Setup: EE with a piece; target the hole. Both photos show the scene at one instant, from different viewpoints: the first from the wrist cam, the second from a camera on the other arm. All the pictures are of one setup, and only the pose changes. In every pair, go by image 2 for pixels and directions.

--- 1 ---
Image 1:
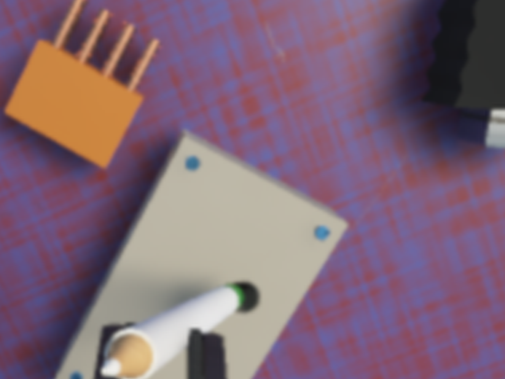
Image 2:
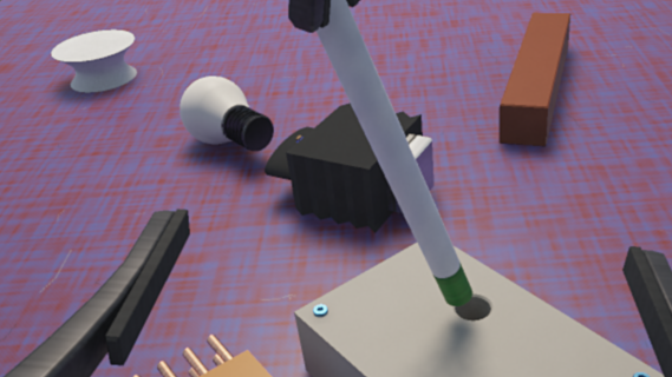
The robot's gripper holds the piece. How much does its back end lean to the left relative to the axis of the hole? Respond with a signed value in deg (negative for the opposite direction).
16
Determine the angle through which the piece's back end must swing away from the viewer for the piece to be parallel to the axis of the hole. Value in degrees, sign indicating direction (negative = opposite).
8
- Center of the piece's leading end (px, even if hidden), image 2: [459, 297]
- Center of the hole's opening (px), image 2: [472, 307]
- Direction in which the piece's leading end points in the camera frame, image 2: [0.37, 0.69, 0.62]

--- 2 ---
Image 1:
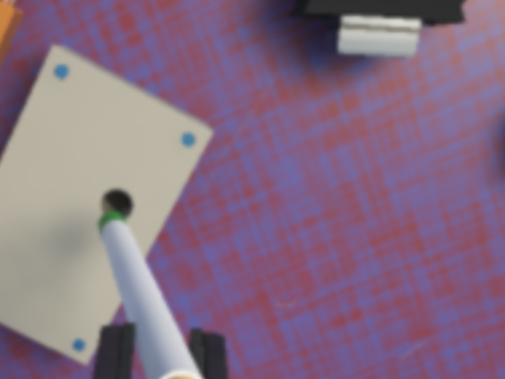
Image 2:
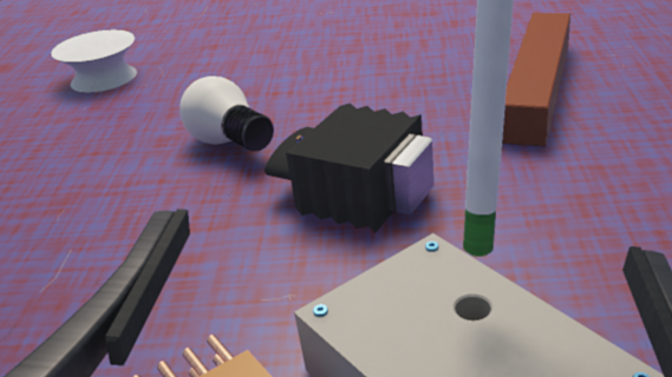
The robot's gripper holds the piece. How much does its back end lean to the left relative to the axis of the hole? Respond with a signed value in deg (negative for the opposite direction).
-4
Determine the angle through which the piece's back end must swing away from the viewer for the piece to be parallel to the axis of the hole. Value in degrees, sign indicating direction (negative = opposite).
-8
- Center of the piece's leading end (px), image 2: [477, 251]
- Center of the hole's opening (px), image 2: [472, 307]
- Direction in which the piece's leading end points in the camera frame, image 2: [0.01, 0.89, 0.46]

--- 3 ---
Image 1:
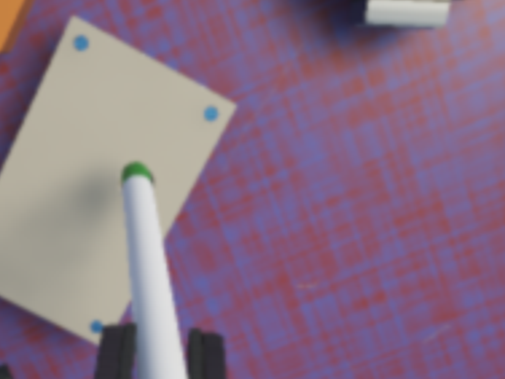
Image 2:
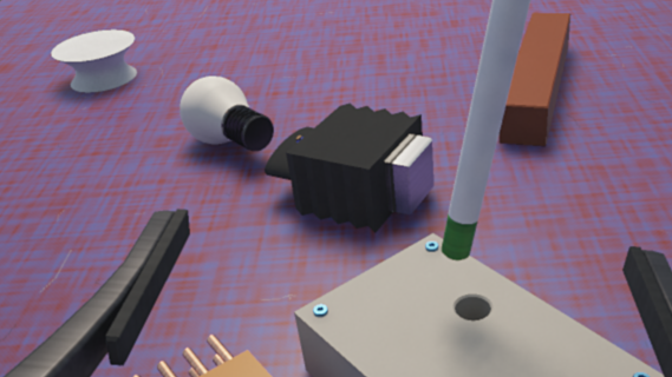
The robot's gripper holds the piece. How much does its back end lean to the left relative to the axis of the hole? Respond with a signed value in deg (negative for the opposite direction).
-11
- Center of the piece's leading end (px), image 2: [454, 254]
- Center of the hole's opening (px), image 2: [472, 307]
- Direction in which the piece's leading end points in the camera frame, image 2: [-0.11, 0.81, 0.58]
